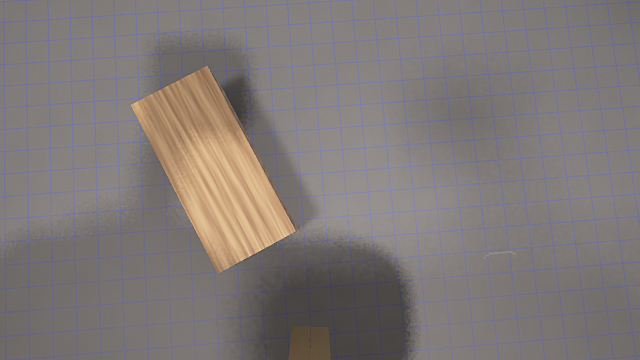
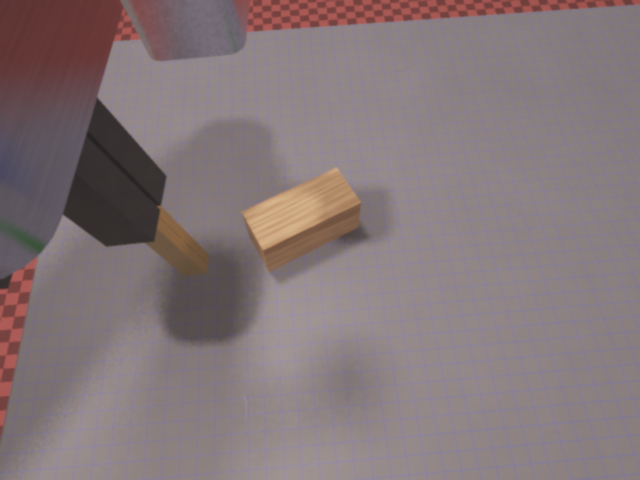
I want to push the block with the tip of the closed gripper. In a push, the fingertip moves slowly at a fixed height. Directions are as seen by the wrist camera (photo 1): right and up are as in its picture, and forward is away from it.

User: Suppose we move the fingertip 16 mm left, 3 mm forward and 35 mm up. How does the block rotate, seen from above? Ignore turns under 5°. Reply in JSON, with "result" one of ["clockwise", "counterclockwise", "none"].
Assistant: {"result": "none"}

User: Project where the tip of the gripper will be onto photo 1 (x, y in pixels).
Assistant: [263, 235]

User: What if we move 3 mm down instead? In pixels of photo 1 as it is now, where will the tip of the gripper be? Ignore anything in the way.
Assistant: [309, 353]

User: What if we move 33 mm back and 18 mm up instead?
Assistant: [305, 320]
